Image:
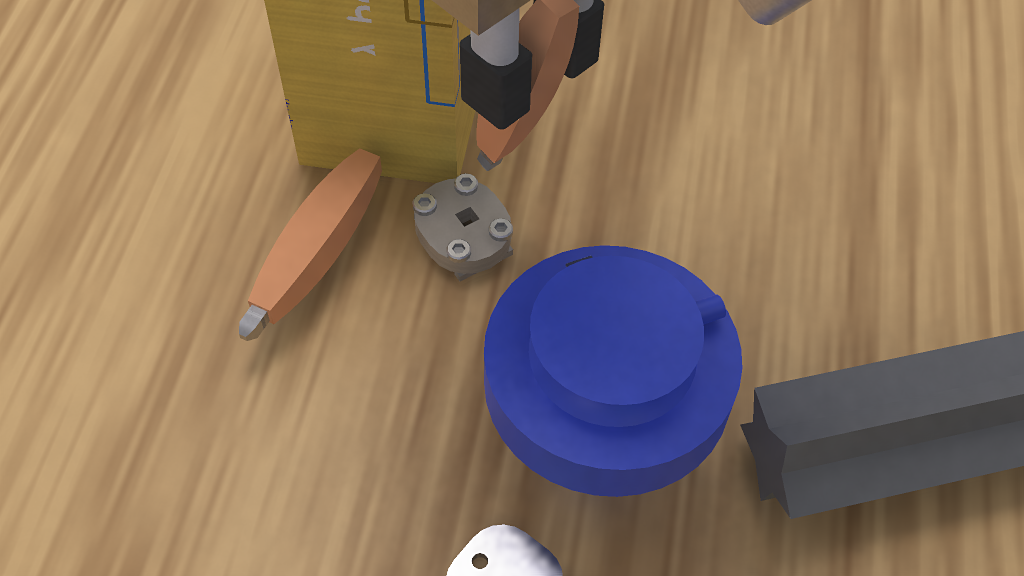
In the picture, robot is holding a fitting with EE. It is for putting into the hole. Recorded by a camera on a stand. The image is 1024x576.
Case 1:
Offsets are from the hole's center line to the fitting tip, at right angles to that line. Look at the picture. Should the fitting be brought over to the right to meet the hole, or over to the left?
left
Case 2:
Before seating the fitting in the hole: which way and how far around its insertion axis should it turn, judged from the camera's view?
clockwise 12°
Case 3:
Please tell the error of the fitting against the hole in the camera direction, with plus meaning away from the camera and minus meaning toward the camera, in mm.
+3 mm
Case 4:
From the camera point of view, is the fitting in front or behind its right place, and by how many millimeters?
Behind, 3 mm
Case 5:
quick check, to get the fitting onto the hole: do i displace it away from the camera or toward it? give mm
toward the camera, 3 mm
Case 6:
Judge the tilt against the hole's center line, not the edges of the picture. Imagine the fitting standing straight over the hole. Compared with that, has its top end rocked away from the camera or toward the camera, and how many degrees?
Toward the camera, 5 degrees.
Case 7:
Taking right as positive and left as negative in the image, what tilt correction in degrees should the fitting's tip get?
14°
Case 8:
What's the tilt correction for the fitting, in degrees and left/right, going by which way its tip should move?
14° right
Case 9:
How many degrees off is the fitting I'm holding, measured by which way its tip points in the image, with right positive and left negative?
-14°
